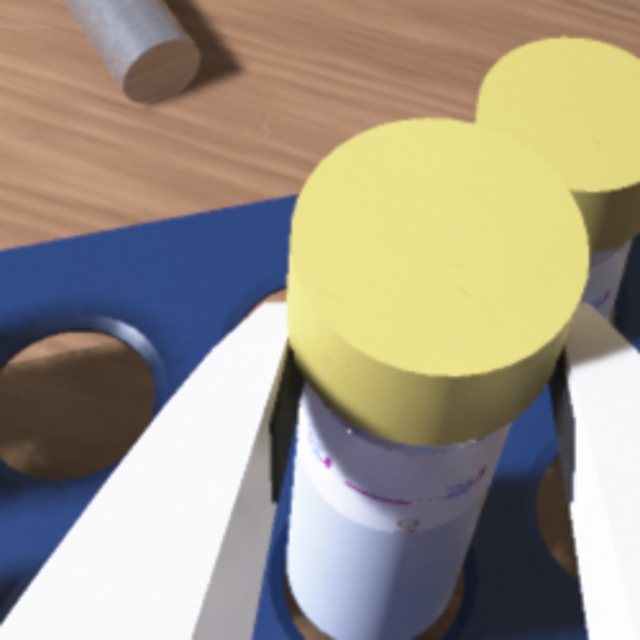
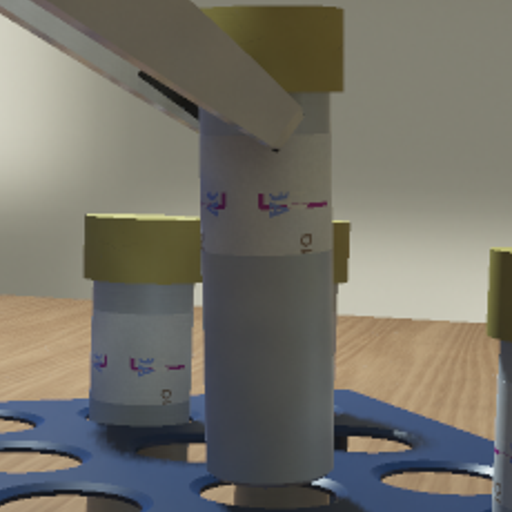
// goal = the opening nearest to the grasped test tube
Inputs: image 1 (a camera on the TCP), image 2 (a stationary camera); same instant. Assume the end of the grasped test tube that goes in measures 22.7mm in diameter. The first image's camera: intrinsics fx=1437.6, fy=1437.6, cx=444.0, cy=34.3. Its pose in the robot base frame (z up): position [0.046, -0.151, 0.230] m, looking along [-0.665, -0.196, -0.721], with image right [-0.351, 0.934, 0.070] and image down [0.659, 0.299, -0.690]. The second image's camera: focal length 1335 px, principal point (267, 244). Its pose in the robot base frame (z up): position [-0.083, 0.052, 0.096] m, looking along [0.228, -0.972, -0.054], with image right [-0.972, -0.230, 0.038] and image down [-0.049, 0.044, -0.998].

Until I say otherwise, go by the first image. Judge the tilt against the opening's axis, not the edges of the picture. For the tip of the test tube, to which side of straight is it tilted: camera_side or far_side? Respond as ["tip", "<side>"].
["tip", "far_side"]
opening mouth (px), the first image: (374, 572)
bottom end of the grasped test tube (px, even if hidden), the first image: (372, 561)
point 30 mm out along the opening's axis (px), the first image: (382, 467)
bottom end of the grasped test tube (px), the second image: (270, 471)
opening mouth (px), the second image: (268, 488)
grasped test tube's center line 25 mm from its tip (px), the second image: (268, 331)
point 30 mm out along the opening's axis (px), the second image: (275, 319)
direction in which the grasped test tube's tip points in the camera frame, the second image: [0.01, 0.99, 0.11]
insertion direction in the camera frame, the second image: [-0.04, 1.00, 0.05]
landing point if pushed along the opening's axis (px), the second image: (269, 487)
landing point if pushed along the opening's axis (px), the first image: (372, 571)
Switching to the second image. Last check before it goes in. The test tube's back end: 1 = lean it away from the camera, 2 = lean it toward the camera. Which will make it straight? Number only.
1
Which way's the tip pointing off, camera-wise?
Away from the camera.
